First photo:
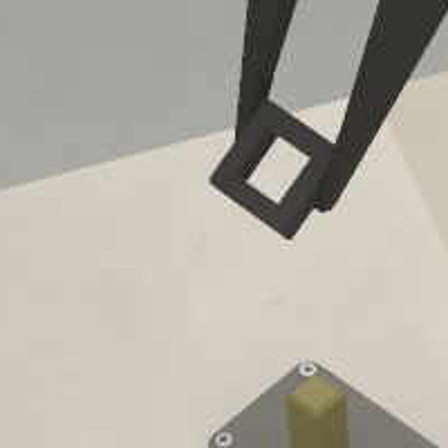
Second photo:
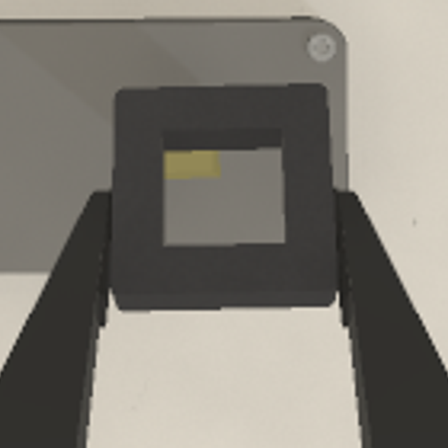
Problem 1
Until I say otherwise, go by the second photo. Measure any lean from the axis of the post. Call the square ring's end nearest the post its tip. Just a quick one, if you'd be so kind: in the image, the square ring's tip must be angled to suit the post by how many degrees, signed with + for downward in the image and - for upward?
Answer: -31°
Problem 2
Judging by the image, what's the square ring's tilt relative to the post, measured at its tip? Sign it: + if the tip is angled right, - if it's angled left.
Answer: 5°
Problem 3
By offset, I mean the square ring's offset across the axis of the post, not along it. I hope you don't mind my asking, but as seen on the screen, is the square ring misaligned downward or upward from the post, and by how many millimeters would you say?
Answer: Upward, 5 mm
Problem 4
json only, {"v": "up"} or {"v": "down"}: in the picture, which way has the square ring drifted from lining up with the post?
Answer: {"v": "up"}
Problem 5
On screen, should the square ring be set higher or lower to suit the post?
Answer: lower
